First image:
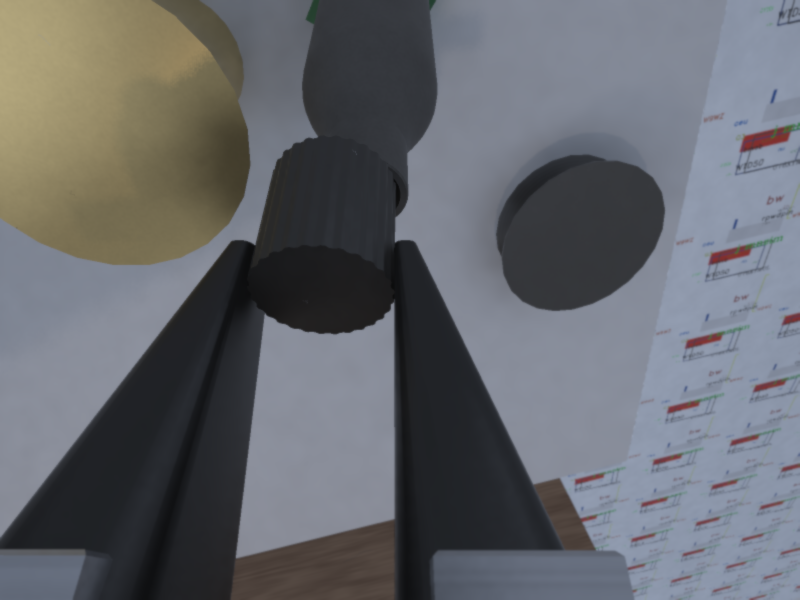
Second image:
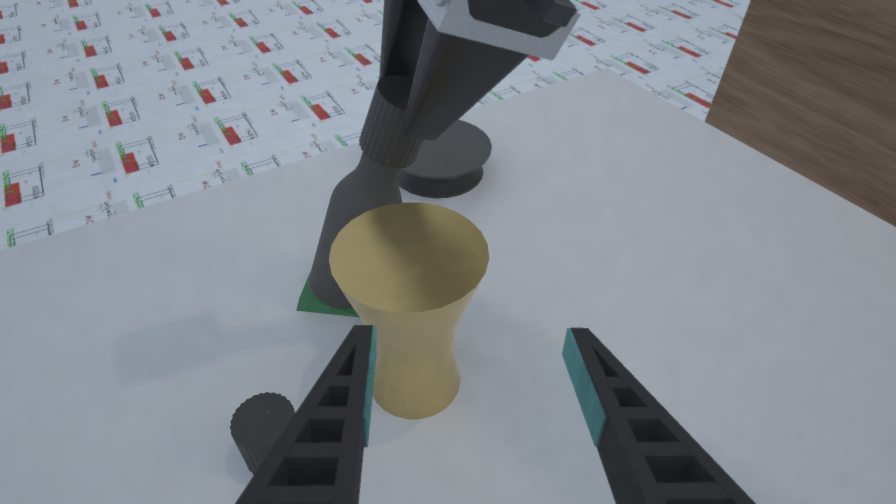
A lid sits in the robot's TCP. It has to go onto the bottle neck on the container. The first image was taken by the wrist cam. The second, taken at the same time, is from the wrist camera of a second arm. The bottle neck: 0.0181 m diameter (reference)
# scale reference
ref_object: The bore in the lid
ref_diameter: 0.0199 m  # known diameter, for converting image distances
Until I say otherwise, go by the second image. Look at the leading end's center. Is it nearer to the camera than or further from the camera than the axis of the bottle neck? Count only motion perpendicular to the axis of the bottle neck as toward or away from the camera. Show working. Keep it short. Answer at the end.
The second image: leading end at (387, 148), bottle neck at (388, 141)
The first image: leading end at (334, 188), bottle neck at (364, 195)
Let g be the gap along the axis, d the offset away from the second image's camera, and s the offset to the right in the second image
s ≈ 0.8 mm
In the second image it looks -2.9 mm out along the axis: 0.82 g + 0.57 d = -2.9
In the first image it looks -6.0 mm across the axis (right is positive): 0.91 d - 0.41 s = -6.0
Solving: g = 0.8 mm, d = -6.2 mm
Answer: Nearer
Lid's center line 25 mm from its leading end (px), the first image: (322, 287)
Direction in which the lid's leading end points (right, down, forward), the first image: [0.01, -0.81, 0.58]
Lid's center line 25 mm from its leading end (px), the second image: (406, 97)
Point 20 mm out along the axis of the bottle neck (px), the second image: (401, 101)
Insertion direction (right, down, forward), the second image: [-0.34, 0.65, 0.68]
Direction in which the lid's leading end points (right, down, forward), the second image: [-0.36, 0.65, 0.67]
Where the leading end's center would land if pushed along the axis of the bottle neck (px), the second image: (387, 150)
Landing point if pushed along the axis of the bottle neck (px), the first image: (334, 186)
